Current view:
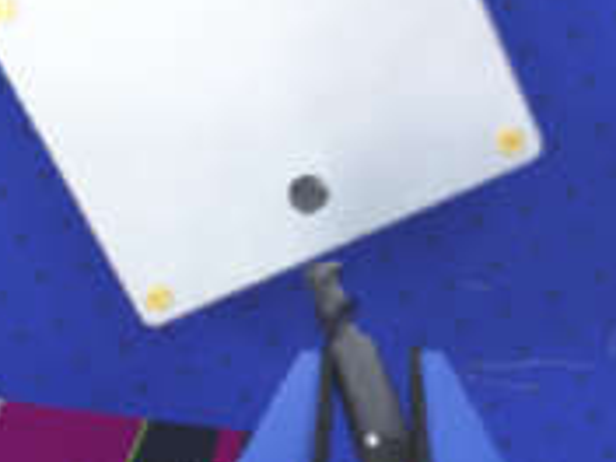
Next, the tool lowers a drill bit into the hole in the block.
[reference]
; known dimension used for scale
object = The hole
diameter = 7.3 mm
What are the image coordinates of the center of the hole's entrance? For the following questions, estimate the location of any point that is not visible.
(308, 195)
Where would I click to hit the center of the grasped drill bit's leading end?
(323, 271)
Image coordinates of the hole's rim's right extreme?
(328, 195)
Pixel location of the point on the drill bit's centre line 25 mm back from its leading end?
(342, 325)
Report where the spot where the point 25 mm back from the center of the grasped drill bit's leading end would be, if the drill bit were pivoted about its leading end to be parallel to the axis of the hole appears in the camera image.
(317, 328)
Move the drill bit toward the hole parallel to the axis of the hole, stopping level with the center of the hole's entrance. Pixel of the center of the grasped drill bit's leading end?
(330, 214)
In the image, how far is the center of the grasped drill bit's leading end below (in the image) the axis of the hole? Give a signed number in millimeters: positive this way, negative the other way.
4
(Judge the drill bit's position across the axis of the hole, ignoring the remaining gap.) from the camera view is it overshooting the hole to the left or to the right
to the right
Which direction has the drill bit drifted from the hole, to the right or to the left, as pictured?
It has drifted to the right.
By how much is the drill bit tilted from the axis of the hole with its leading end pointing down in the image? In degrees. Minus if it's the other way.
1
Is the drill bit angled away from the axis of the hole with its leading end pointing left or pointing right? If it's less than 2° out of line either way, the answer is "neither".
Left
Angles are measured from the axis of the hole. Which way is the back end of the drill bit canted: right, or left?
It's canted right.
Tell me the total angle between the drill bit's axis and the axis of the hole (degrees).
8
